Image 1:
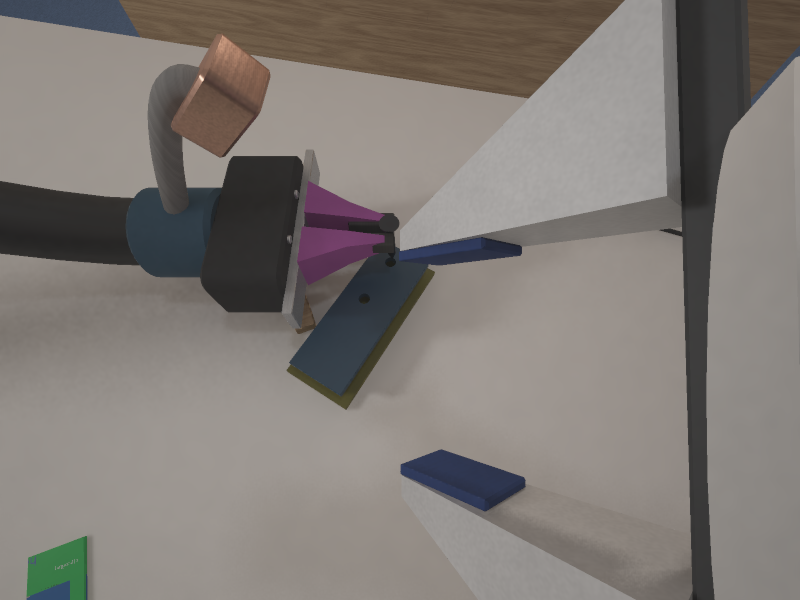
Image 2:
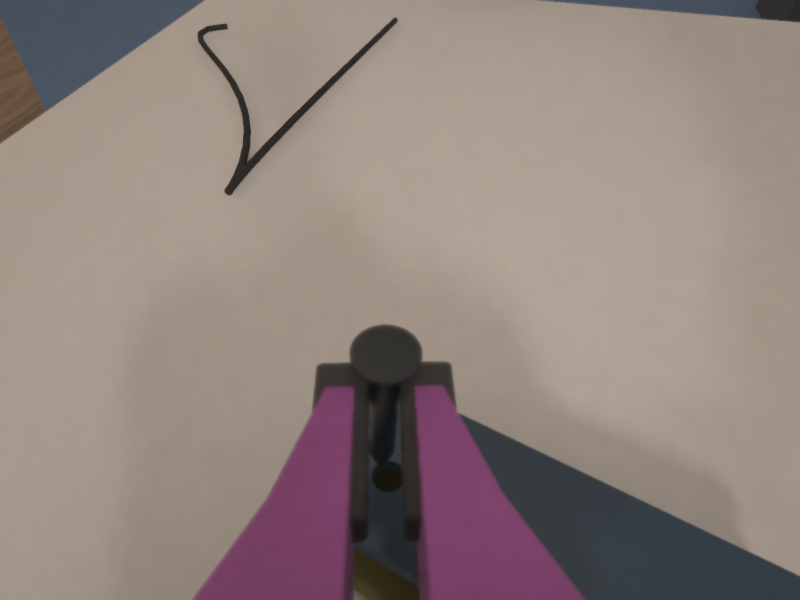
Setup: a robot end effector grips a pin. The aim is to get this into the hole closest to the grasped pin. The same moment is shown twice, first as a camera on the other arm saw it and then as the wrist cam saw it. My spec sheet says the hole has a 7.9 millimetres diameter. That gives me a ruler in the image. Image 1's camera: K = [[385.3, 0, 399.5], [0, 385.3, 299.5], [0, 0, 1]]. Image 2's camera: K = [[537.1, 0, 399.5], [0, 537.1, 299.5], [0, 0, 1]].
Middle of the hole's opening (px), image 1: (390, 262)
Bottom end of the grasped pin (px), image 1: (392, 258)
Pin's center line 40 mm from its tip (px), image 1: (389, 226)
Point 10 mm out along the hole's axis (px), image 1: (390, 254)
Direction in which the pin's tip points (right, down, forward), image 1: [0.03, 0.40, 0.92]
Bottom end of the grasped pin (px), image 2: (380, 466)
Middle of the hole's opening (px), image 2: (388, 475)
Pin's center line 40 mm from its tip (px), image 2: (385, 365)
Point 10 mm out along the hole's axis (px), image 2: (388, 455)
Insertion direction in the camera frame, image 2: [-0.01, 0.69, 0.72]
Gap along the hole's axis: 2.4 mm
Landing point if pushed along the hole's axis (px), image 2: (380, 470)
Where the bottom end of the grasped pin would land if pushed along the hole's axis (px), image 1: (392, 260)
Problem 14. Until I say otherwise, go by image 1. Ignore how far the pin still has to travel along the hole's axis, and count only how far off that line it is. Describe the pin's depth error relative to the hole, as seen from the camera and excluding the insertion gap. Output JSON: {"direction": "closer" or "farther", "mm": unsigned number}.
{"direction": "farther", "mm": 1.7}
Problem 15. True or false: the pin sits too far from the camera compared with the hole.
True
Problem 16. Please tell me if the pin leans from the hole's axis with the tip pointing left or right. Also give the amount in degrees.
Right, 1°
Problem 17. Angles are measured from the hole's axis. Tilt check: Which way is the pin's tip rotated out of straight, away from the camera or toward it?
The tip is rotated 2° away from the camera.
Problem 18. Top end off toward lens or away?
toward
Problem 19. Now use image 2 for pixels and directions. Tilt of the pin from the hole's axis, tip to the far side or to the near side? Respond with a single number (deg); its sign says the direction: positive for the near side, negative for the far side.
-1
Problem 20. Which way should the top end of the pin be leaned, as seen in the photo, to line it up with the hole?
Left
